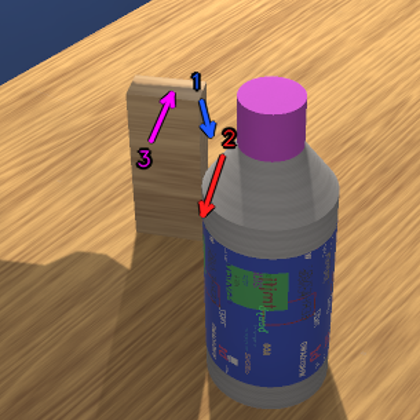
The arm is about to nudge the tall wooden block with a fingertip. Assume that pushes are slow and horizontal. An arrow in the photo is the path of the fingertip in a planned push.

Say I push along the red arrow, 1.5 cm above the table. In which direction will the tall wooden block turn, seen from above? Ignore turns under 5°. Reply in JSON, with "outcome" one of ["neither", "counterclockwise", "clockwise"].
{"outcome": "clockwise"}
